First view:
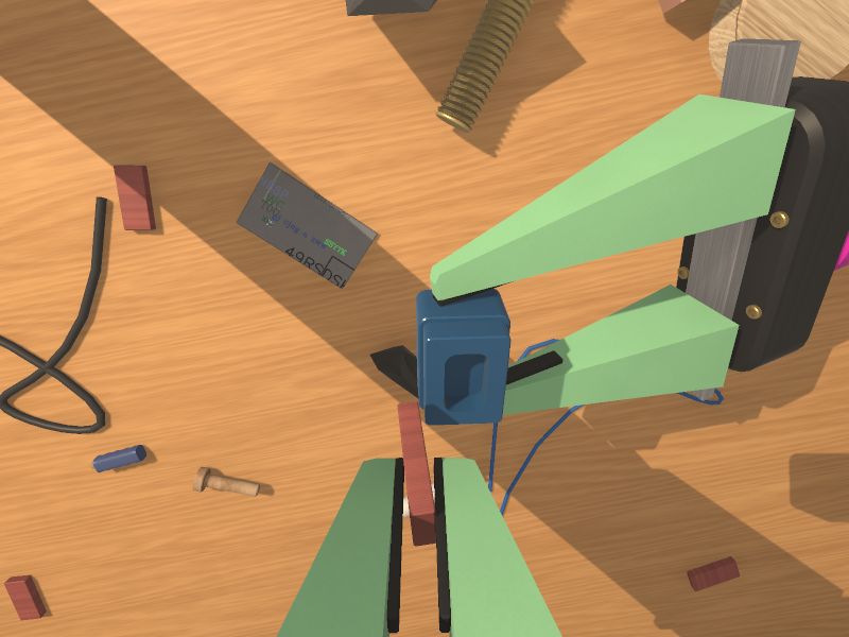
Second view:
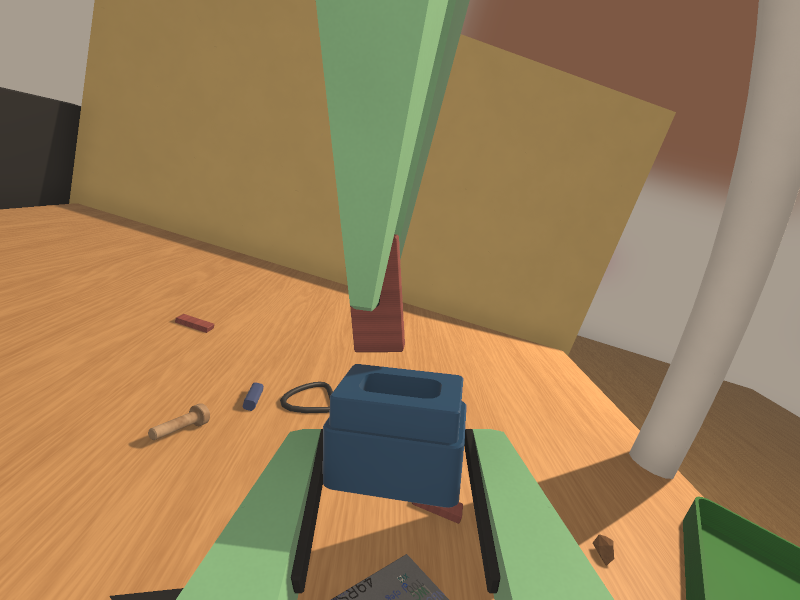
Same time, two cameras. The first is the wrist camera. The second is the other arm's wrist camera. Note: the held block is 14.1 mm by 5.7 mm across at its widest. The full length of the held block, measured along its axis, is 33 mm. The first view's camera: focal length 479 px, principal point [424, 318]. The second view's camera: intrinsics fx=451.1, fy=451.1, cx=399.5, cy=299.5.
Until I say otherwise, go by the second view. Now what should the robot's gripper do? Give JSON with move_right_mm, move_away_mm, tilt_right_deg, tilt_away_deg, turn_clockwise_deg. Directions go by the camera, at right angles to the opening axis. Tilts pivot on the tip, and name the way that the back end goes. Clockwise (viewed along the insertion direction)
{"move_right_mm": 6.1, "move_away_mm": -17.2, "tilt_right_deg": 6, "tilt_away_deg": 4, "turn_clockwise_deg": 3}
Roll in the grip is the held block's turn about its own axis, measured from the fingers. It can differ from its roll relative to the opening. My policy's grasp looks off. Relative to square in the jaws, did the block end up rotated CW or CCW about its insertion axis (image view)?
CCW
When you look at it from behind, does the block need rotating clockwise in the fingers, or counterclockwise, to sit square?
clockwise
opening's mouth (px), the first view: [465, 384]
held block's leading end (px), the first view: [409, 418]
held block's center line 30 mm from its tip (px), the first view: [422, 519]
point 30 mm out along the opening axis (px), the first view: [482, 471]
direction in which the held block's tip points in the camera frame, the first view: [-0.13, -0.60, 0.79]
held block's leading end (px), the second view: [380, 348]
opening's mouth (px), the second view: [400, 385]
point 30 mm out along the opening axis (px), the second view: [407, 268]
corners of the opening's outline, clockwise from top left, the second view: [367, 371], [442, 380], [439, 400], [355, 390]
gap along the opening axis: 3 mm
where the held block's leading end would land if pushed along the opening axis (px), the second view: [379, 359]
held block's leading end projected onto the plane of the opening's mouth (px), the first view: [409, 410]
